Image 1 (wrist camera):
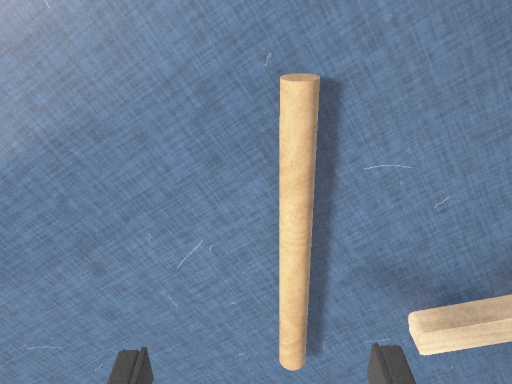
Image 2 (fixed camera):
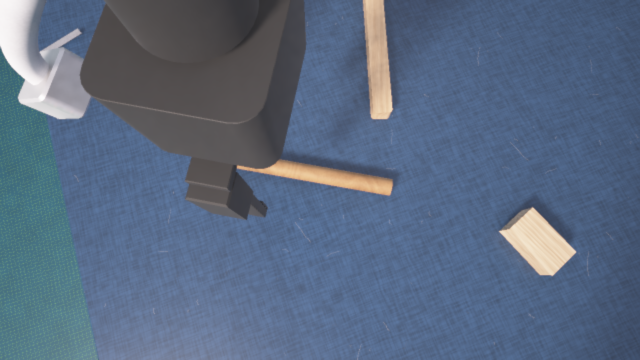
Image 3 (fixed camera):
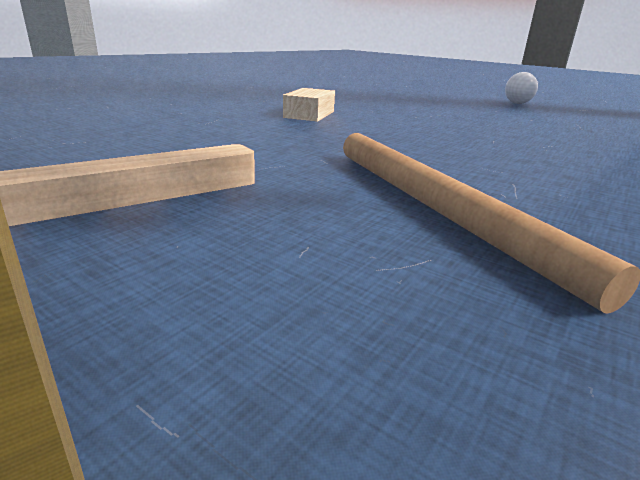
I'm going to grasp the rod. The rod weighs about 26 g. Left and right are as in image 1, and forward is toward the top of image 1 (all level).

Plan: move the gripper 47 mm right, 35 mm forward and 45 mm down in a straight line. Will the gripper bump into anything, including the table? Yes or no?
No
